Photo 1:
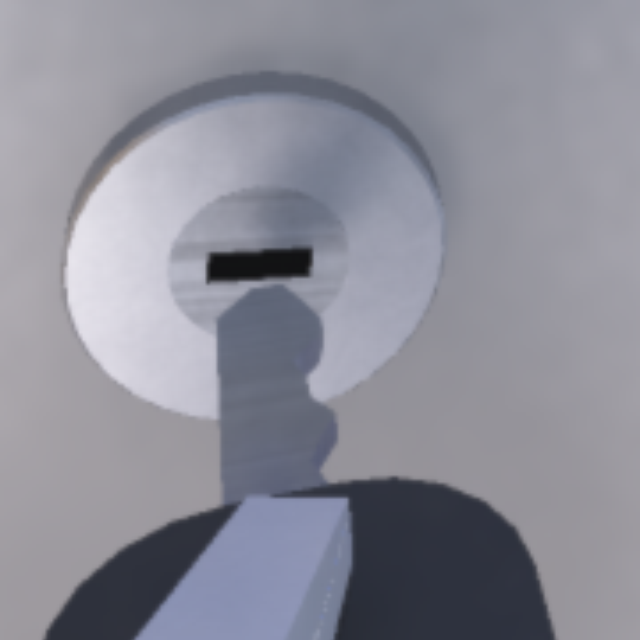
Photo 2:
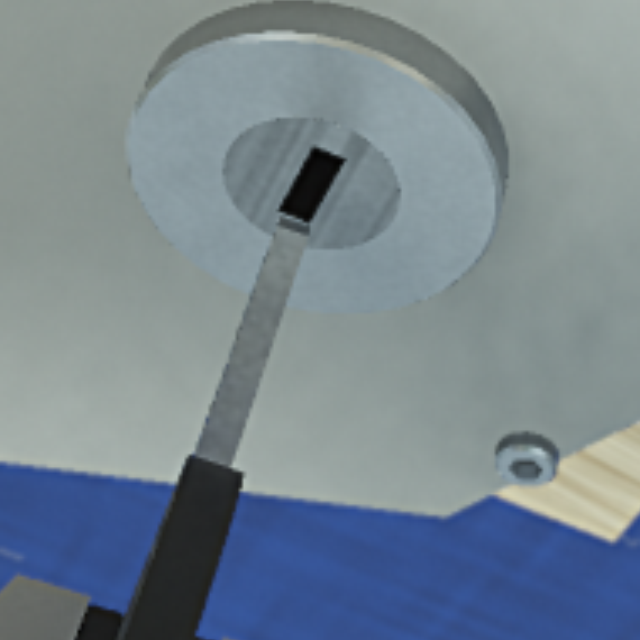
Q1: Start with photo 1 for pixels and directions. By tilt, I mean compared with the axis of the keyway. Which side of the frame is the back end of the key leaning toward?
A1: Right
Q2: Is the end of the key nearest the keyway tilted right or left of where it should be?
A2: left
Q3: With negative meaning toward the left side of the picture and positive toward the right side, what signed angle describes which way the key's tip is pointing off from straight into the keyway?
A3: -2°
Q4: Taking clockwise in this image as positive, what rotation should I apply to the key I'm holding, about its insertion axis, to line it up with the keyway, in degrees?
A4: +5°
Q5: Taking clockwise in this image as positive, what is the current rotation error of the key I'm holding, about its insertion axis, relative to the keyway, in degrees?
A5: -5°
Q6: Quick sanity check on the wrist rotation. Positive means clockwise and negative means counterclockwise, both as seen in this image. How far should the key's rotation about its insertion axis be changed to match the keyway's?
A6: 5°
